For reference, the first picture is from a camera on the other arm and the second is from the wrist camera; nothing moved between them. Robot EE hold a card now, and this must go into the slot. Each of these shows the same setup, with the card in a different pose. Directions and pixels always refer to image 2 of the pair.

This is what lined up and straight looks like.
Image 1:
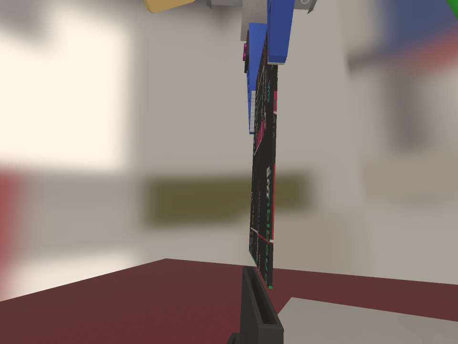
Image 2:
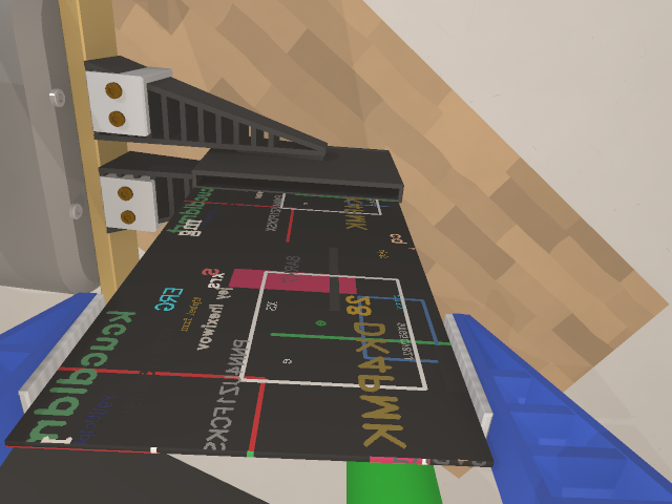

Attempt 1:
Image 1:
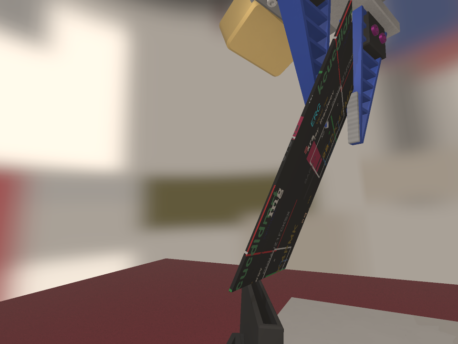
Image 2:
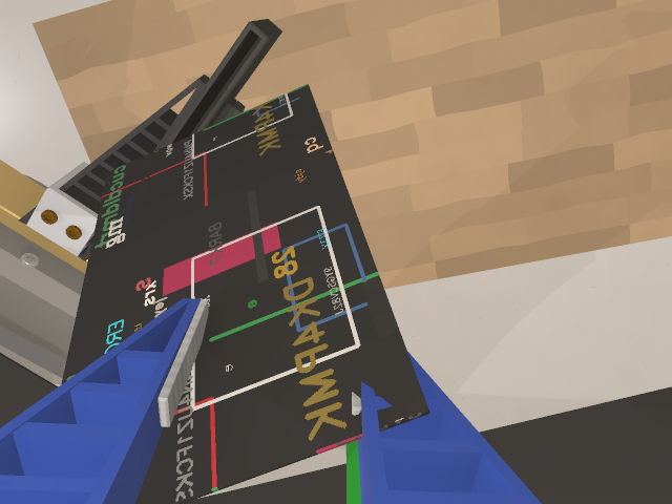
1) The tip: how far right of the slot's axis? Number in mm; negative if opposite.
+4.7
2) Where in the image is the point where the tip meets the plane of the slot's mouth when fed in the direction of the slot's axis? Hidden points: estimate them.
(208, 128)
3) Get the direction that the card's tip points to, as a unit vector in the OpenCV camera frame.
[-0.20, -0.68, 0.71]

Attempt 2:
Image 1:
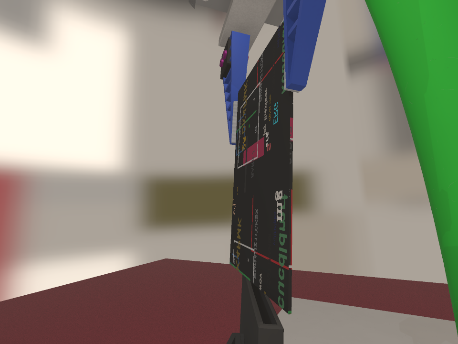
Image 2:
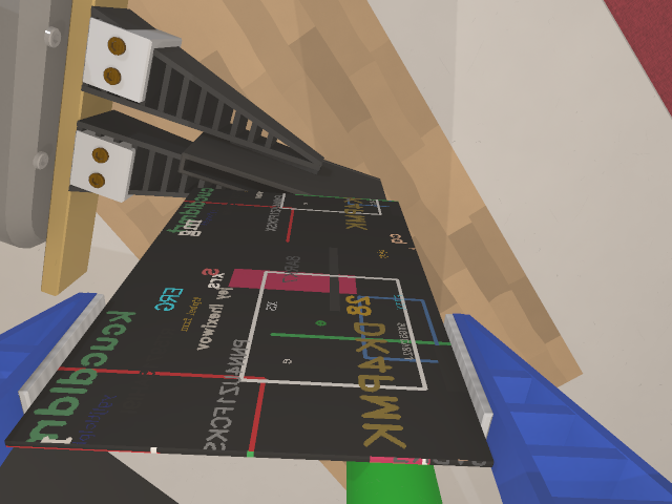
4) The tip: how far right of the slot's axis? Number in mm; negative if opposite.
+2.1
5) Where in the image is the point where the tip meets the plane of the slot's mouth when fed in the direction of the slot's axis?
(297, 194)
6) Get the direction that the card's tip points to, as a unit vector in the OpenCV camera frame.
[-0.01, -0.44, 0.90]

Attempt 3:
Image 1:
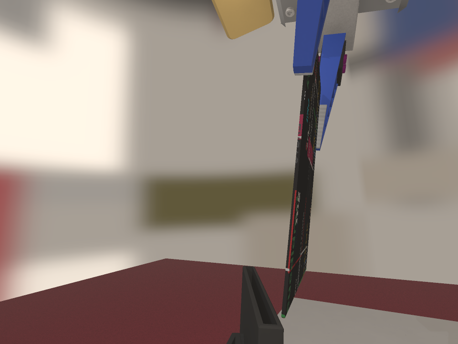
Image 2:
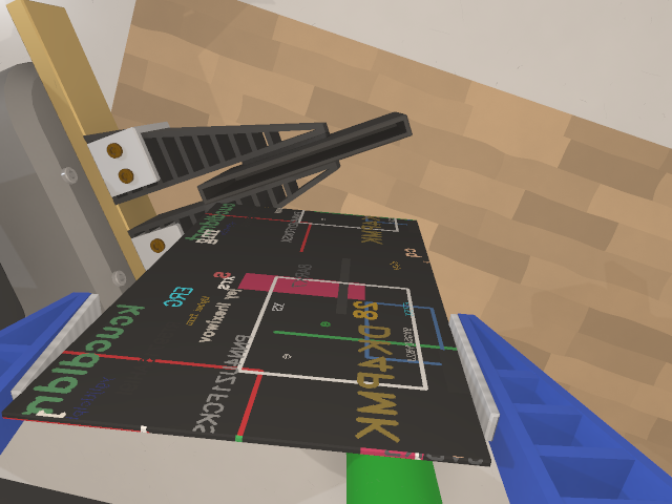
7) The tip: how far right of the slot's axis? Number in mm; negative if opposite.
+3.6
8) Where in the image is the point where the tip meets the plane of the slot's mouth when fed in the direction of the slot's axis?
(316, 212)
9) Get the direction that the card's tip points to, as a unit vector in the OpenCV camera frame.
[0.06, -0.36, 0.93]

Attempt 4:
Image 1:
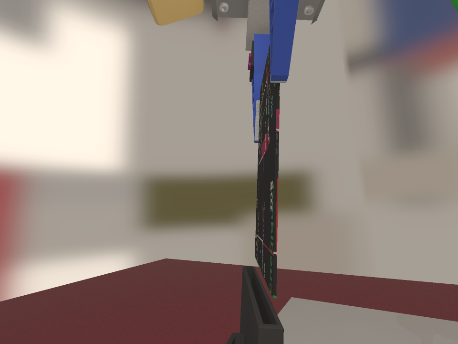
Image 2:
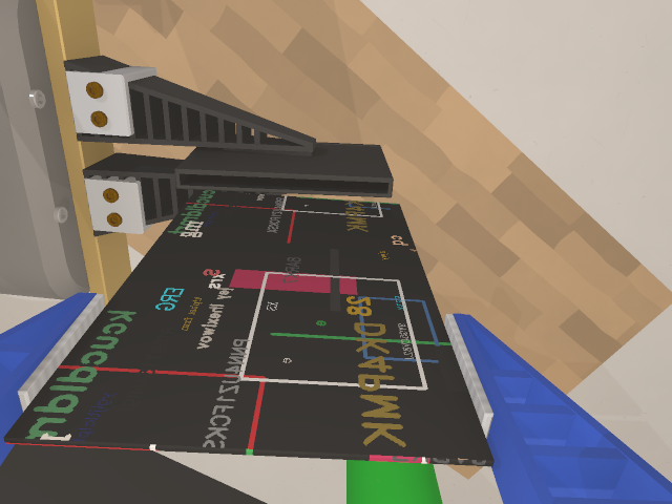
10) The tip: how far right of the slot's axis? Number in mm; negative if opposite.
+4.4
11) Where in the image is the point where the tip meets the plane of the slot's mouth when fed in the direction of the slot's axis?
(299, 193)
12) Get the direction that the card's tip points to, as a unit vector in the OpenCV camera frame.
[-0.01, -0.43, 0.90]

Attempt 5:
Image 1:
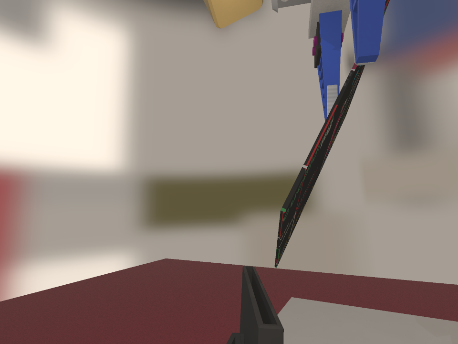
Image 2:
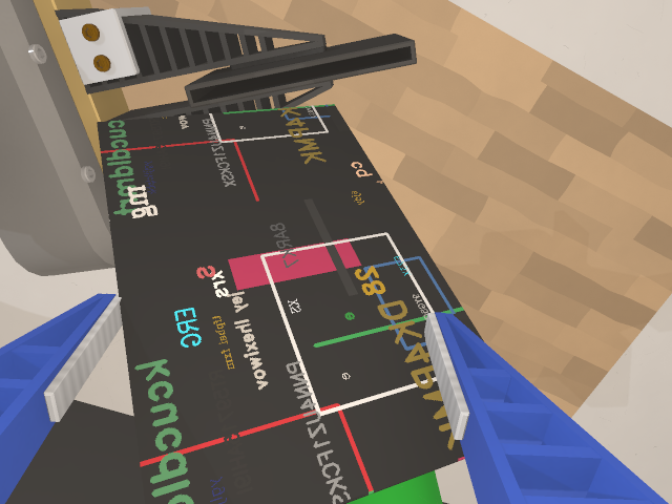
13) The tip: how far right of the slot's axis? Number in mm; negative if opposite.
-16.6
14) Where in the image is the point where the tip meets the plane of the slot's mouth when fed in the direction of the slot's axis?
(235, 102)
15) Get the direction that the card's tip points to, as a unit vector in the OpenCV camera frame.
[-0.35, -0.73, 0.59]
